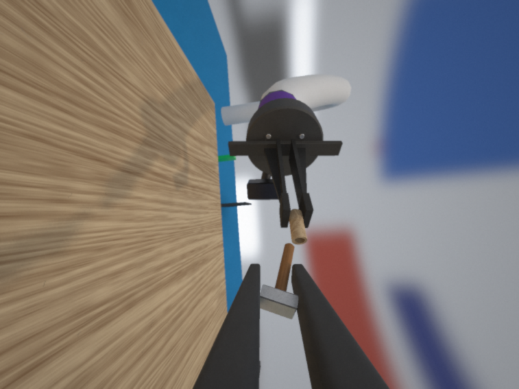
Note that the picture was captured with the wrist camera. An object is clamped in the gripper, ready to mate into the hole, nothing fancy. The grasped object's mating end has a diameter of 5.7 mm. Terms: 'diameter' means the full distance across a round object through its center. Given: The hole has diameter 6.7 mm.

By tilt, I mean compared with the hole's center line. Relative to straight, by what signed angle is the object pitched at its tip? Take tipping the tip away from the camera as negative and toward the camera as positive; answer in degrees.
-6°

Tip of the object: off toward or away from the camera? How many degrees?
Away, 6°

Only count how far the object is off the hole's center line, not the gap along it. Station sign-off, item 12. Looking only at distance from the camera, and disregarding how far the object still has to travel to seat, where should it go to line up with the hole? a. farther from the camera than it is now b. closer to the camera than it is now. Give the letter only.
a

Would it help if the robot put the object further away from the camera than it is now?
Yes

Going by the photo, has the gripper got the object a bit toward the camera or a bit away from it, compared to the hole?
A bit toward the camera, 7 mm.

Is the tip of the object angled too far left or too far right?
Too far right

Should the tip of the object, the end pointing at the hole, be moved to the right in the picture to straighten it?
No

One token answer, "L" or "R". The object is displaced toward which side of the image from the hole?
L
